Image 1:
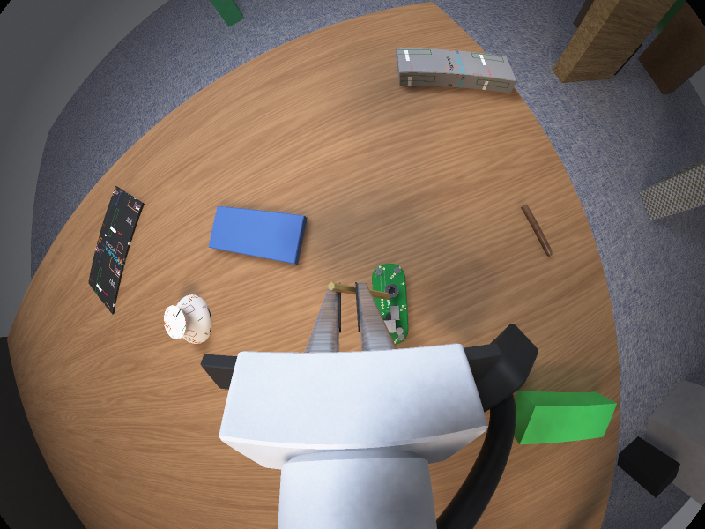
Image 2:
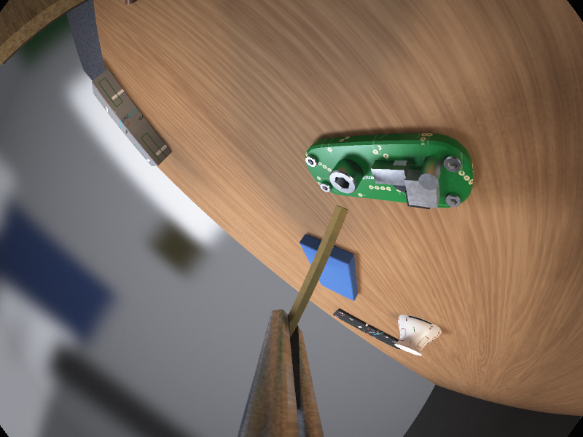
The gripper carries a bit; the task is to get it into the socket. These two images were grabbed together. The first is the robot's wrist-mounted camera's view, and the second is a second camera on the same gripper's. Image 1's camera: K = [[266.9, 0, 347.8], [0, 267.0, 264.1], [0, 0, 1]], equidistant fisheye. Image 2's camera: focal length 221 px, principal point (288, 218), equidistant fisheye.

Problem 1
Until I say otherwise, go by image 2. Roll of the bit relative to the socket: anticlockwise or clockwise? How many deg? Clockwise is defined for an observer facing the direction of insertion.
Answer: Can't tell exactly from this view: probably between 26 degrees clockwise and 2 degrees anticlockwise. I'd look again from closer, or from another side.
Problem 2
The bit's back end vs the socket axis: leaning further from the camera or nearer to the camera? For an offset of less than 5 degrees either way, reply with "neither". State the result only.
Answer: Further
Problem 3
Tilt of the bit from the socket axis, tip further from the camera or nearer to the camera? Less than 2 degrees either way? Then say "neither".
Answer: Nearer
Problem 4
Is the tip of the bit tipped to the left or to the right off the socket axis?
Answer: Left
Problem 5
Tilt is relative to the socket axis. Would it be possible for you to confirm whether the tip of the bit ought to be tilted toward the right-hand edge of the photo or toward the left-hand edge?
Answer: It ought to be tilted toward the right-hand edge.
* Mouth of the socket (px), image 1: (391, 290)
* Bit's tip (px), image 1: (387, 296)
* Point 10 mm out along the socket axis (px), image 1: (391, 291)
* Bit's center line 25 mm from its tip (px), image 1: (366, 292)
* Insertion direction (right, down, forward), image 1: [0.16, 0.07, 0.98]
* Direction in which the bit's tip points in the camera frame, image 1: [0.60, 0.18, 0.78]
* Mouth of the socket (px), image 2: (342, 183)
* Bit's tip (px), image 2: (342, 207)
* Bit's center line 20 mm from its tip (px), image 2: (316, 269)
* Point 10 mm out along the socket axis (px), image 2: (326, 206)
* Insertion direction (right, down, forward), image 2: [0.55, -0.75, 0.36]
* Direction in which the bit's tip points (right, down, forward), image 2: [0.37, -0.93, -0.06]
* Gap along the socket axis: 0.76 cm
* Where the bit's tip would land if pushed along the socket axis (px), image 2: (353, 189)
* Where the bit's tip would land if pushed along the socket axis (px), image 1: (388, 295)
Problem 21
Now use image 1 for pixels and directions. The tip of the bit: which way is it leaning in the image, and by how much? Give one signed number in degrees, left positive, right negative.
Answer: -28°
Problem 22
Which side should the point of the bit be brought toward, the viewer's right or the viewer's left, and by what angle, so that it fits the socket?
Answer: The viewer's left, 28°
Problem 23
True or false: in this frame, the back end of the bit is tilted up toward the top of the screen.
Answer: True
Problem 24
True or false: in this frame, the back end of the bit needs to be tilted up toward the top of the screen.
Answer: False
